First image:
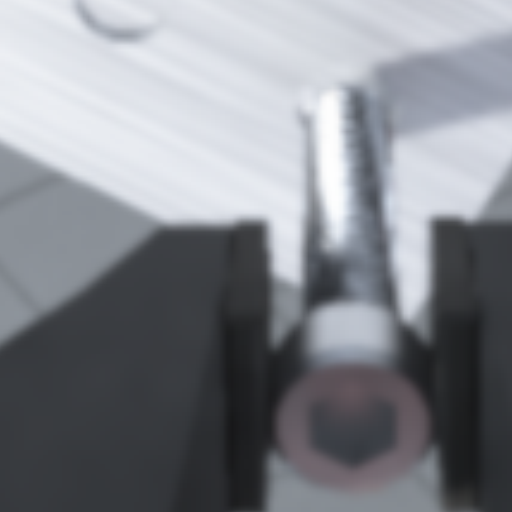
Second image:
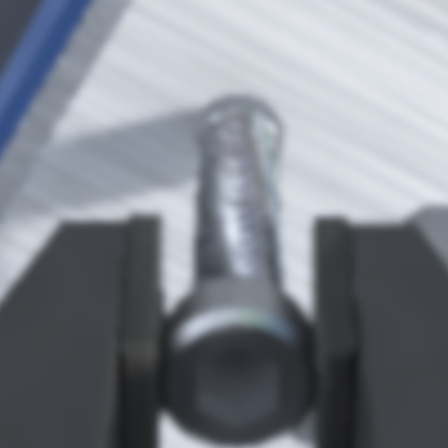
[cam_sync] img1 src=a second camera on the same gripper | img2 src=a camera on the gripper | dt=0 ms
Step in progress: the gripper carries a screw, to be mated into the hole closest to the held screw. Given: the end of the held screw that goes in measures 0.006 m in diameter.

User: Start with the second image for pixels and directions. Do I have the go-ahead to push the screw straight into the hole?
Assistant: Yes. It's lined up and straight, so push it straight in.
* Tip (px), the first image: (347, 121)
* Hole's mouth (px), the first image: (348, 109)
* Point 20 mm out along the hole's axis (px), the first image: (350, 254)
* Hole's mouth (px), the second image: (237, 137)
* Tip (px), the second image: (238, 144)
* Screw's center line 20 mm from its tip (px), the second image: (237, 261)
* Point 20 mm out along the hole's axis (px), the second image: (237, 253)
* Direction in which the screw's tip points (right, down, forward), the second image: [0.00, -0.32, 0.95]
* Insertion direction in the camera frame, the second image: [0.00, -0.32, 0.95]
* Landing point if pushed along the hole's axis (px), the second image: (238, 136)
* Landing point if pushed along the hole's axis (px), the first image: (347, 110)
